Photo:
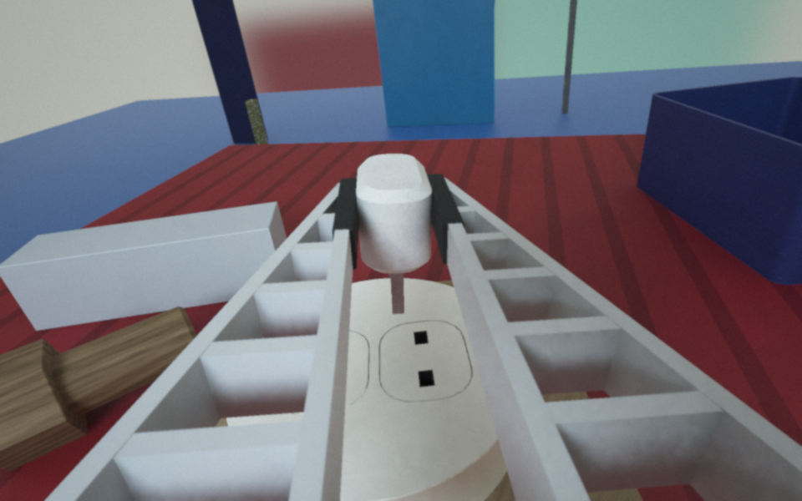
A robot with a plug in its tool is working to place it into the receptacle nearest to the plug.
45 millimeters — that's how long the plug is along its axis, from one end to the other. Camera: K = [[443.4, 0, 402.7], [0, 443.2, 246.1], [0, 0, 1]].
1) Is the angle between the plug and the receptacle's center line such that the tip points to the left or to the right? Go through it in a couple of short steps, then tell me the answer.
Tip at (396, 290)
30 mm back along its center line: (393, 214)
If it were straight, that would be at (386, 215)
The difference has a component of 7.3 px to the right
At about 3.08 px/mm, that's 7.3 / 3.08 = 2.4 mm
Its tail end leans asin(2.4 / 30) = 5° that way, so its tip points to the left
So: Left
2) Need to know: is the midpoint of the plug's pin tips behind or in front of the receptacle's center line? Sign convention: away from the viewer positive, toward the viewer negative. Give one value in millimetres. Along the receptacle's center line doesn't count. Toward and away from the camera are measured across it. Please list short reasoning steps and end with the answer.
Tip at (396, 290), receptacle at (423, 356)
Gap along the axis ≈ 29.6 mm
Pushed straight in, it lands at (404, 352)
Its miss has a component of 6.3 px away from the viewer
Scale that way ≈ 1.83 px/mm
Offset = 6.3 / 1.83 = 3.4 mm
So: +3.4
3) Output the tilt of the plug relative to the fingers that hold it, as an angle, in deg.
90°
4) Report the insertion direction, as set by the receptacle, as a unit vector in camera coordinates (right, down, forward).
[0.10, 0.86, 0.49]
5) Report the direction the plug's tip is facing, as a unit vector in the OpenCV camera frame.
[0.02, 0.88, 0.47]
